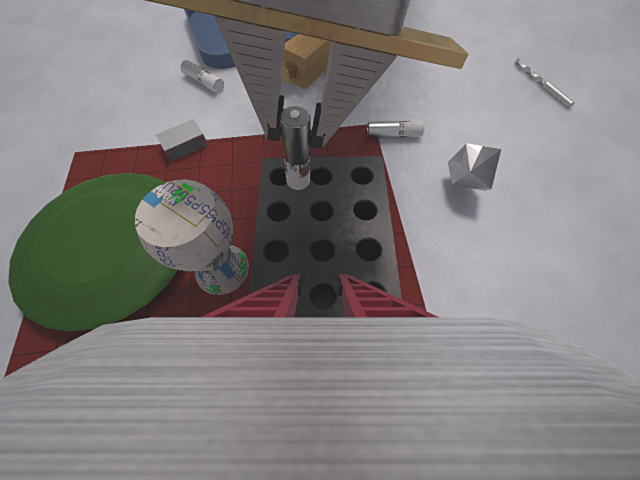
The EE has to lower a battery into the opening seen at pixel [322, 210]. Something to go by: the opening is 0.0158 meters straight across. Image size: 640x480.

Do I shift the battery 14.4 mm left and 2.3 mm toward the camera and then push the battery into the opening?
No. That move goes the wrong way. Tilt the battery's rear end 2° left, pivoting on its tip. Shift the battery 14.4 mm right and 2.3 mm toward the camera. Then push it straight in.
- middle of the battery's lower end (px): (298, 180)
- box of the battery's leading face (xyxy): [286, 171, 309, 190]
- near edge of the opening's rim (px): (322, 220)
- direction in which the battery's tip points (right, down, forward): [-0.03, 0.42, 0.91]
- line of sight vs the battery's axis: 36°
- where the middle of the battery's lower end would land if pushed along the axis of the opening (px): (301, 208)
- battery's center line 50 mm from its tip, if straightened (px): (290, 113)
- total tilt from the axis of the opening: 3°
